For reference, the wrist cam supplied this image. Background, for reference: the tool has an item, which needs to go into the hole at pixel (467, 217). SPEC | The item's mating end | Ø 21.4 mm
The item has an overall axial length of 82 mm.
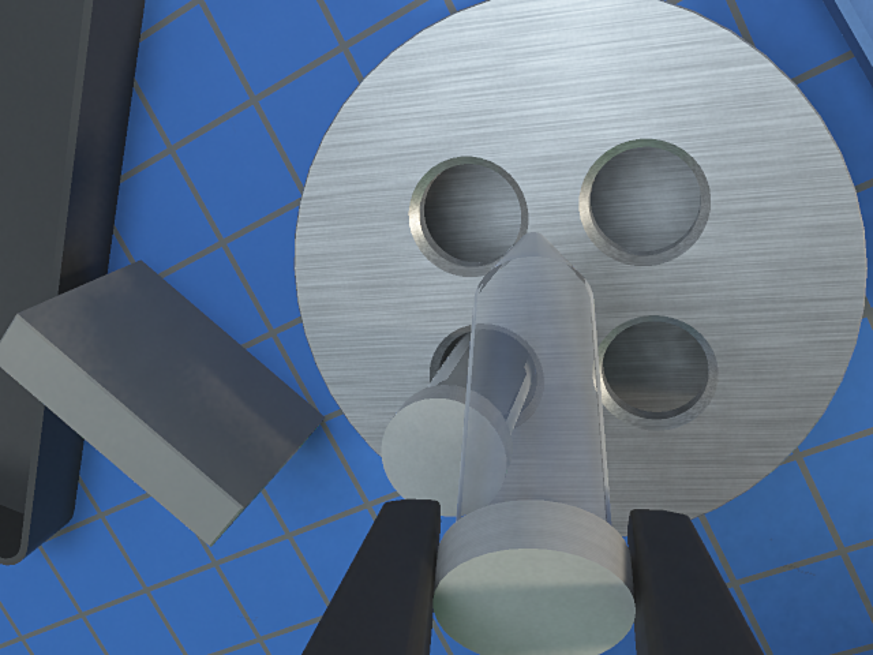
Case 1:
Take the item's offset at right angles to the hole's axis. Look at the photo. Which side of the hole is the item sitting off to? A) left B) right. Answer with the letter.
B
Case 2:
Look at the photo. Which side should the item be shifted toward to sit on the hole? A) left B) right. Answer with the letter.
A
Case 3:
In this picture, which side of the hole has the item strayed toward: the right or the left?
It has strayed toward the right.
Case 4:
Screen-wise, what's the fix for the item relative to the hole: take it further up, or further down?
Take it further down on the screen.
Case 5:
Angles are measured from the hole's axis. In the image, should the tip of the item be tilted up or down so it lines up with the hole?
down
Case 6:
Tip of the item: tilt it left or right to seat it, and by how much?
Right by 8°
